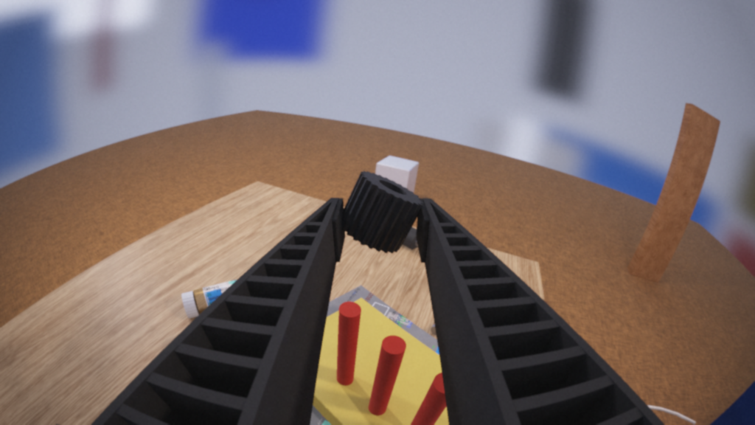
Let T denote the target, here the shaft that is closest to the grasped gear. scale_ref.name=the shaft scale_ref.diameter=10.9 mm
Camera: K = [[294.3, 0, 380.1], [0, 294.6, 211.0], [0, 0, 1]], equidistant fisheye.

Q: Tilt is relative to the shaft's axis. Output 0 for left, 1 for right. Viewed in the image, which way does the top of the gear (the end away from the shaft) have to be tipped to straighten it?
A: 0
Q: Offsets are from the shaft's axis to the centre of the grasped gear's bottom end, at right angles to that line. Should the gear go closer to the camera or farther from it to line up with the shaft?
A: Farther
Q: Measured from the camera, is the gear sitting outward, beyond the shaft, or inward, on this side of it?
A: Inward
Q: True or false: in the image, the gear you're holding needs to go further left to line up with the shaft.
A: True
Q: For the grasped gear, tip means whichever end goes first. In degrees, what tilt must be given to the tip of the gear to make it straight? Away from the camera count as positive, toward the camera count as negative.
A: +8°
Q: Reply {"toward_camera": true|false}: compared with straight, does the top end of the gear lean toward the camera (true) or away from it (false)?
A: {"toward_camera": false}
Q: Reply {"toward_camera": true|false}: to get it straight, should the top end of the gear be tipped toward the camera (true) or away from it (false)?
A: {"toward_camera": true}
